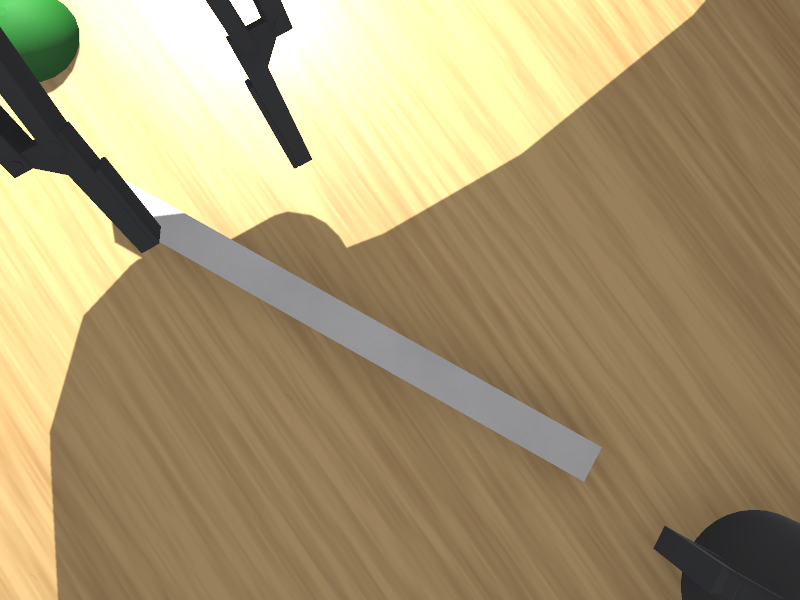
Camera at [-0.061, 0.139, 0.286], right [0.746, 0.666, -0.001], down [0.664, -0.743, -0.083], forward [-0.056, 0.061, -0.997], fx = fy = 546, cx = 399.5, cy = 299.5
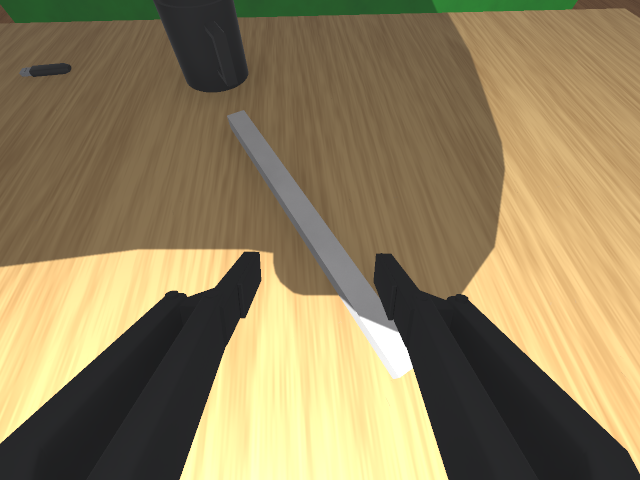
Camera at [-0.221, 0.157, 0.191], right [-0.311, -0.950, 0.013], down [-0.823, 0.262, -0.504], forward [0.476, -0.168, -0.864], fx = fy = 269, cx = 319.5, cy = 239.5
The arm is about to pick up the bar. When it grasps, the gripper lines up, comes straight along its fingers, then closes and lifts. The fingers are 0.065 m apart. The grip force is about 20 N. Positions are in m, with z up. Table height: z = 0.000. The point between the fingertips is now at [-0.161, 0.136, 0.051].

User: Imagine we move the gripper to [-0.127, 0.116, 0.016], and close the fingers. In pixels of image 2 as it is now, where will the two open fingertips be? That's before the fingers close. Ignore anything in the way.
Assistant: [285, 239] and [371, 240]

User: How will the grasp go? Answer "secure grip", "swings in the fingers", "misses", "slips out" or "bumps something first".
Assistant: slips out

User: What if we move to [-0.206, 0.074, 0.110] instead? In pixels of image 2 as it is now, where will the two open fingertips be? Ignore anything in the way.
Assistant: [439, 257] and [630, 259]

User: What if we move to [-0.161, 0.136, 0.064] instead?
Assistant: [256, 255] and [379, 257]

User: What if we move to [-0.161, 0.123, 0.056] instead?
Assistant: [282, 255] and [397, 257]

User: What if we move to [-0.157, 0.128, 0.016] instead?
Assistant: [279, 280] and [373, 281]

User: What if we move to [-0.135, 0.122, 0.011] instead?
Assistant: [282, 253] and [368, 254]

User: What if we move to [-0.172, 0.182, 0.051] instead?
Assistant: [178, 309] and [303, 311]
